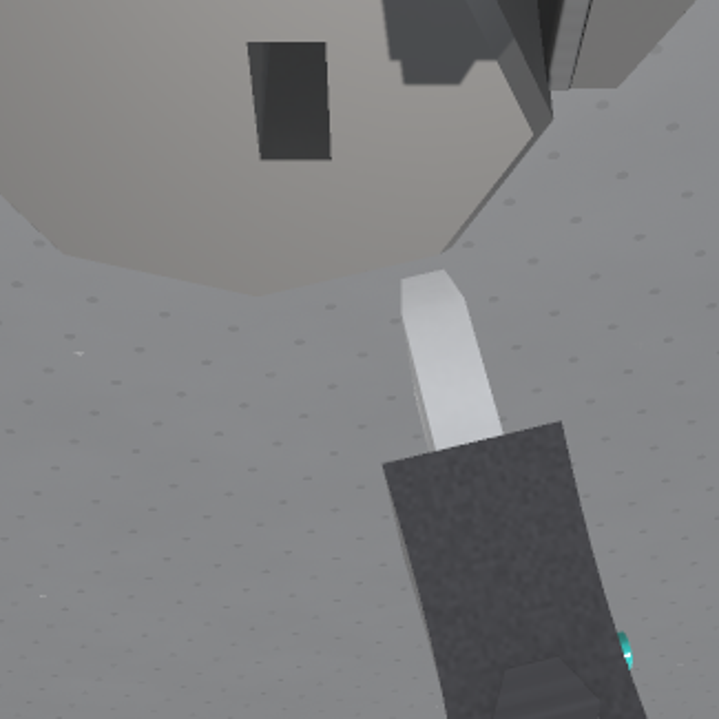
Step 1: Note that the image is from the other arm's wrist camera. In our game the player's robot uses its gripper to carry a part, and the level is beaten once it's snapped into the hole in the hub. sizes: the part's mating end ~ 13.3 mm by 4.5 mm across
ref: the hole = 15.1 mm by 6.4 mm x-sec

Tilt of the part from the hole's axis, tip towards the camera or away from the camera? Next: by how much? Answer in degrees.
1.2° towards
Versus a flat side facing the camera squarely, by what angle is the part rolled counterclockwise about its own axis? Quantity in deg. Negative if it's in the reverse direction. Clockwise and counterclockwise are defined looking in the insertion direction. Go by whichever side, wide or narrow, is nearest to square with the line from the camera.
-3.6
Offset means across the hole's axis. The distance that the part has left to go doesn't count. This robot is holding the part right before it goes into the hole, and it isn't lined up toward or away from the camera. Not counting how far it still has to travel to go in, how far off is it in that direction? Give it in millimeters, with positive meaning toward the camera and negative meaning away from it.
-1.4 mm
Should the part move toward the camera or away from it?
toward
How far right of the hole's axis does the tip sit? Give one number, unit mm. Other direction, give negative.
11.1
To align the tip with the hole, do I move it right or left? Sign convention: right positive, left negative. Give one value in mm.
-11.1
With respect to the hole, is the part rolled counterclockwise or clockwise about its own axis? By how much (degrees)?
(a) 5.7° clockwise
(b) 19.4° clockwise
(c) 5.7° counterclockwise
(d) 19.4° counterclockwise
c
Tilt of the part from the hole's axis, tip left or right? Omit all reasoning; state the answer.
left
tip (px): (427, 306)
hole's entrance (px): (291, 104)
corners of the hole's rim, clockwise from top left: (246, 42), (325, 42), (331, 160), (260, 160)
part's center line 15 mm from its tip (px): (477, 496)
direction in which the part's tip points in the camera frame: [-0.20, -0.74, 0.64]
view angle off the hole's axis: 49.0°
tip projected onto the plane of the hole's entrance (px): (421, 117)
